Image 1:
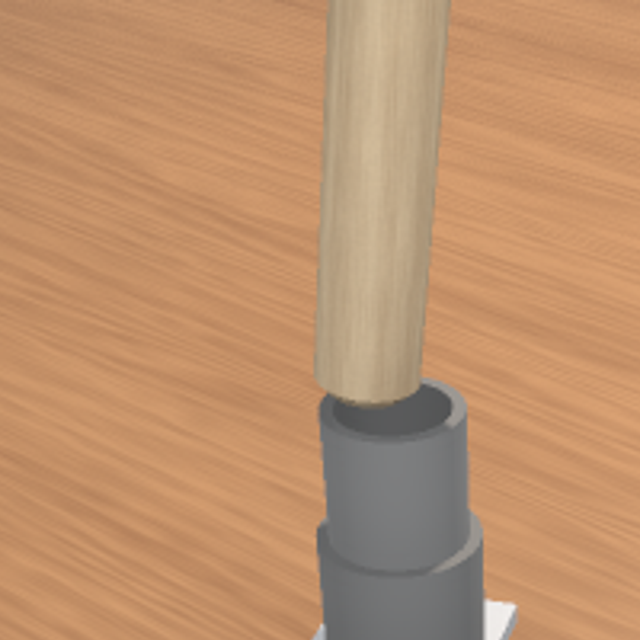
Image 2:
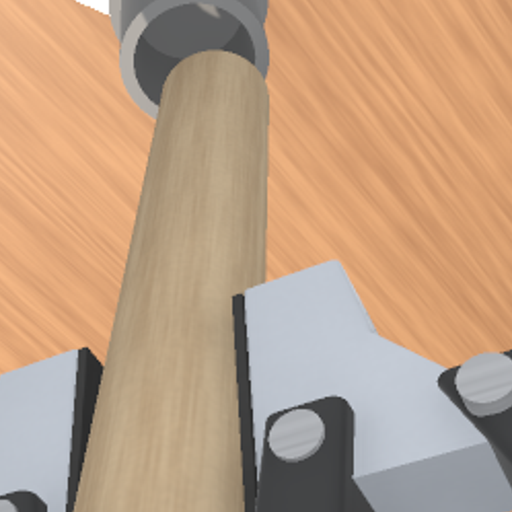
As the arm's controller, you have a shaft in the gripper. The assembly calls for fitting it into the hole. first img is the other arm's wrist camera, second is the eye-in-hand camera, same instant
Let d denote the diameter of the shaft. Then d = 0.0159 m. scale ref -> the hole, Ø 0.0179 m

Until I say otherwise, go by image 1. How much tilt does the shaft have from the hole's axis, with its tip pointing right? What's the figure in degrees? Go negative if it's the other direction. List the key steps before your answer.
Tip at (366, 389)
50 mm back along its center line: (386, 45)
If it were straight, that would be at (343, 41)
The difference has a component of 42.9 px right
At about 7.61 px/mm, that's 42.9 / 7.61 = 5.6 mm
Its back end leans asin(5.6 / 50) = 6° that way, so its tip points left
Answer: -6

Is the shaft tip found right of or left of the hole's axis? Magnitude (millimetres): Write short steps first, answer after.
Tip at (366, 389), hole at (392, 407)
Gap along the axis ≈ 0.8 mm
Pushed straight in, it lands at (366, 394)
Its miss has a component of 25.0 px left
Scale that way ≈ 6.71 px/mm
Offset = 25.0 / 6.71 = 3.7 mm
Answer: 3.7 mm left

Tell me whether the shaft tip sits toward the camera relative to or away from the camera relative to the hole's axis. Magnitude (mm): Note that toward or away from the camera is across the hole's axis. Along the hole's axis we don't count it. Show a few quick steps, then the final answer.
Image 1: tip at (366, 389), hole at (392, 407)
Image 2: tip at (215, 95), hole at (194, 61)
Let g be the gap along the axis, d the offset away from image 1's camera, and s the offset to the right in image 1
s ≈ -3.7 mm
In image 1 it looks 2.8 mm out along the axis: 0.89 g + 0.45 d = 2.8
In image 2 it looks 5.2 mm out along the axis: 0.42 g + 0.89 d - 0.19 s = 5.2
Solving: g = 0.8 mm, d = 4.7 mm
Answer: 4.7 mm away

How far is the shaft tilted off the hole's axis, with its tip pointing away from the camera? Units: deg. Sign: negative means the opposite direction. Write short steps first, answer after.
If it were straight, the shaft would be seen about 64° from end-on
It's seen about 63° from end-on
Its back end leans 64 - 63 = 1° toward the camera, so its tip points away from the camera
Answer: 1
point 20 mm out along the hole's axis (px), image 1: (385, 278)
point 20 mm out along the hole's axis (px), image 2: (201, 126)
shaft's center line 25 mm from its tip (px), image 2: (206, 177)
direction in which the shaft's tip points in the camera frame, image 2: [0.09, -0.57, 0.81]
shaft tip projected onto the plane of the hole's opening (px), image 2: (215, 92)
